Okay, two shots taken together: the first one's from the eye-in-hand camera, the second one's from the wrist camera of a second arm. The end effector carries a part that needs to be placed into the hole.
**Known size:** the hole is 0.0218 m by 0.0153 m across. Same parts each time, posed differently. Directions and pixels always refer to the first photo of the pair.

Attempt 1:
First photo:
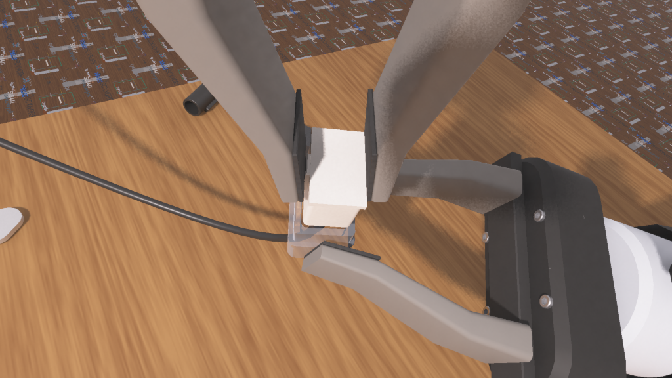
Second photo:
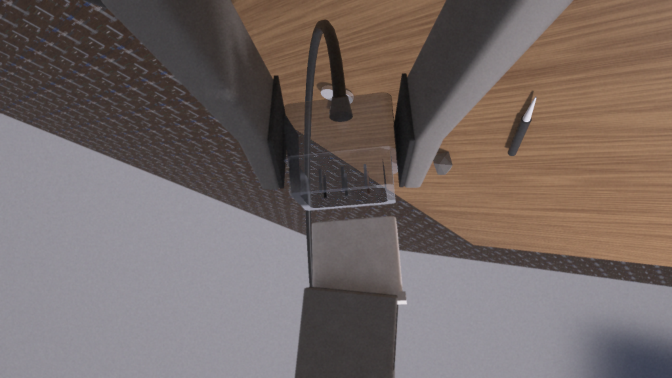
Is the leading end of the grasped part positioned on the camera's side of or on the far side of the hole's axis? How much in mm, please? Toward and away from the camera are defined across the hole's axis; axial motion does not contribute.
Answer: Camera's side, 2 mm

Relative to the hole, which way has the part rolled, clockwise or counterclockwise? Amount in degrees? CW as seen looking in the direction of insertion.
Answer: 0°
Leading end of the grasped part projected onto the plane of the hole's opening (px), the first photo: (324, 203)

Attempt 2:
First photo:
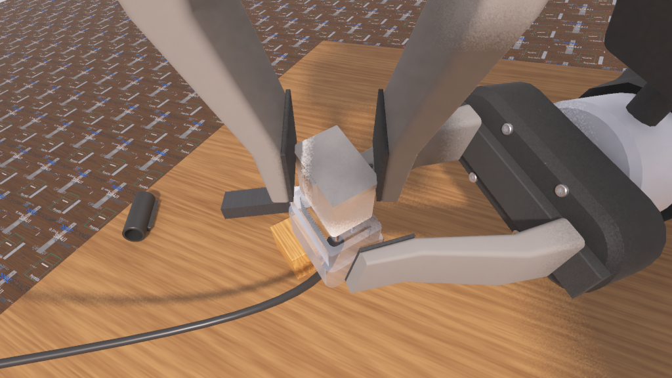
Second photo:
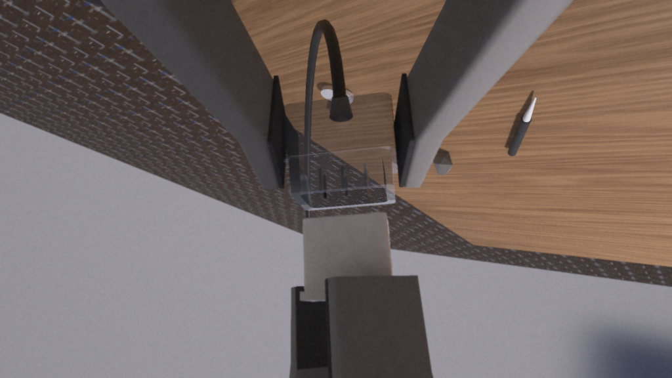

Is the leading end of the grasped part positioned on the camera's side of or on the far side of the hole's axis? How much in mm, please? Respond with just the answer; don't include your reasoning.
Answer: 0 mm

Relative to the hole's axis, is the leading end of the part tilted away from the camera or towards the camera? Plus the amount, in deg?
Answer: 0°

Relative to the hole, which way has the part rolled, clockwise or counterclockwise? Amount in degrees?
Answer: 0°
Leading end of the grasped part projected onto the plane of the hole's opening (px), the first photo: (335, 210)
